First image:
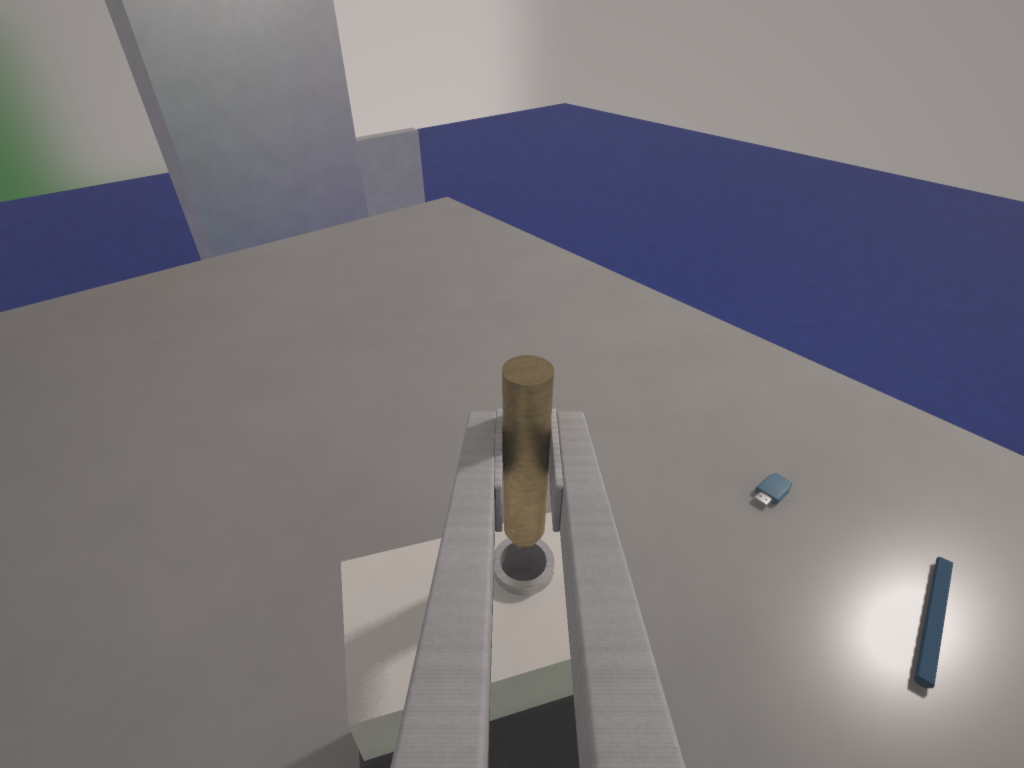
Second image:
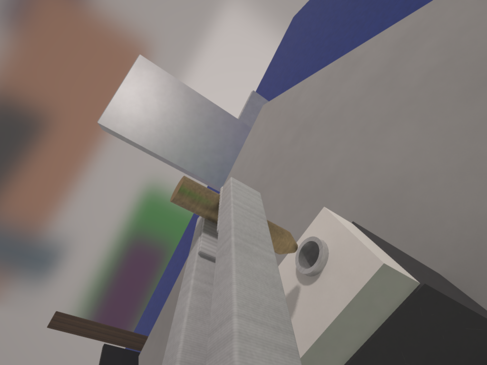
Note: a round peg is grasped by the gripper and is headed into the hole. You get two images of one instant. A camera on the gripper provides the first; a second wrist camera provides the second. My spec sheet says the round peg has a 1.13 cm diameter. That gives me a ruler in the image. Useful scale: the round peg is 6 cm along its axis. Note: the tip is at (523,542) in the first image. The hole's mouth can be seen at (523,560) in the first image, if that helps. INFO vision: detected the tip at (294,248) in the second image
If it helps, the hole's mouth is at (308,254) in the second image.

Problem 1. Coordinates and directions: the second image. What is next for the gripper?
It's lined up and straight, so push it straight in.
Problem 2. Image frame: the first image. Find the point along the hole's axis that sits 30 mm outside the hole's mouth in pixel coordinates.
(524,490)
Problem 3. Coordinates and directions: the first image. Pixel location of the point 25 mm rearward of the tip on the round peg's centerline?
(525,481)
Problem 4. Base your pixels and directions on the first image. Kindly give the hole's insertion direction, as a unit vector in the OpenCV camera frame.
[0.00, 0.79, 0.61]
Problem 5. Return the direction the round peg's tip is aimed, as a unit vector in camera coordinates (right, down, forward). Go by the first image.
[0.00, 0.80, 0.60]
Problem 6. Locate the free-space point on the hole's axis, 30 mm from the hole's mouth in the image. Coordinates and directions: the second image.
(257,229)
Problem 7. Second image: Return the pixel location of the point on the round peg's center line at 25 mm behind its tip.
(250,225)
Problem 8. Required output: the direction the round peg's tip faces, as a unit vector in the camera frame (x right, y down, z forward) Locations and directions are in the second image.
[0.82, 0.47, 0.33]
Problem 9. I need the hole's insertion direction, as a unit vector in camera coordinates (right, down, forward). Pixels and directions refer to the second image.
[0.82, 0.46, 0.34]
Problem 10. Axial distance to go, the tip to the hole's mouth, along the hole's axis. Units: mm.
8.9 mm
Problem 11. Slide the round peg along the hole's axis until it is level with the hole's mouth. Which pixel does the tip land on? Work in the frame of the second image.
(308,255)
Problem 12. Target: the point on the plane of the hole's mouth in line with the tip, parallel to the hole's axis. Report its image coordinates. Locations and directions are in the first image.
(523,561)
